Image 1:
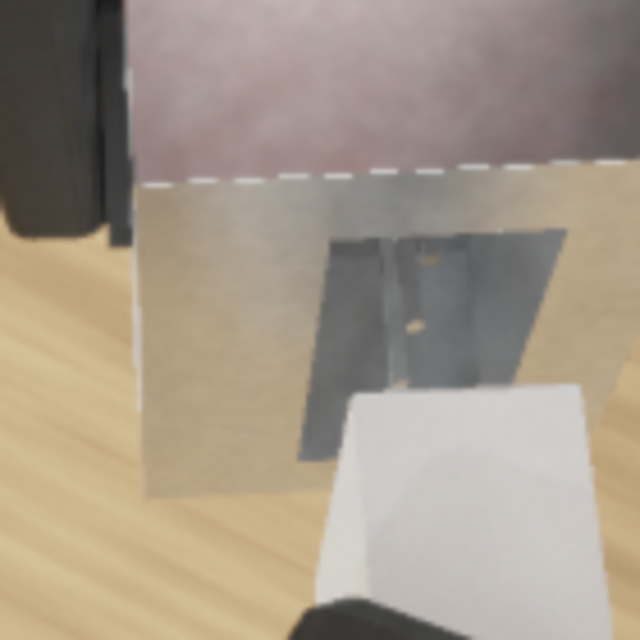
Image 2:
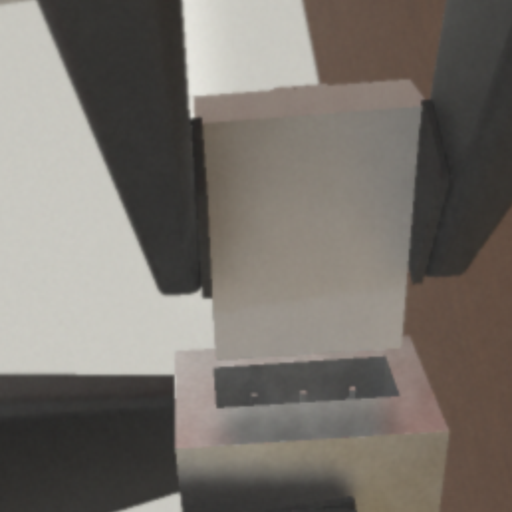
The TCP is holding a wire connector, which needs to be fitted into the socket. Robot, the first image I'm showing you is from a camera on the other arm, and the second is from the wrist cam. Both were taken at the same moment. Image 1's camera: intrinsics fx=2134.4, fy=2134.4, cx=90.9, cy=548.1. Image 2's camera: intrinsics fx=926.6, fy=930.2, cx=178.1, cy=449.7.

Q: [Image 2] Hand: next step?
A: It's lined up and straight, so slide it straight in.

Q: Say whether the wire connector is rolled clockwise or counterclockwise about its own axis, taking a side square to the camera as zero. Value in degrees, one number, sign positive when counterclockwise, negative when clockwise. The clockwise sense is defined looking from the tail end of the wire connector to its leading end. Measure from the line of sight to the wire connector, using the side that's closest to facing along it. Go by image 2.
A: 7.0
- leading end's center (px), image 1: (431, 491)
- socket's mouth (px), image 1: (417, 358)
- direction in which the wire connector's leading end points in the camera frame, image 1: [-0.04, -0.93, 0.35]
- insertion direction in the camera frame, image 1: [-0.04, -0.93, 0.35]
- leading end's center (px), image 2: (303, 336)
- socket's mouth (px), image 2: (303, 381)
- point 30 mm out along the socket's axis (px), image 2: (305, 132)
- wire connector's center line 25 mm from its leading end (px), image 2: (305, 121)
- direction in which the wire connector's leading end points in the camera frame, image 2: [0.07, 0.80, 0.60]
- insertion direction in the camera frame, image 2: [0.07, 0.80, 0.60]
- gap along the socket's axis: 6.2 mm
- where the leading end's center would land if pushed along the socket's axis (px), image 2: (303, 381)
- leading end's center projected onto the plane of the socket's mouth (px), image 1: (417, 358)
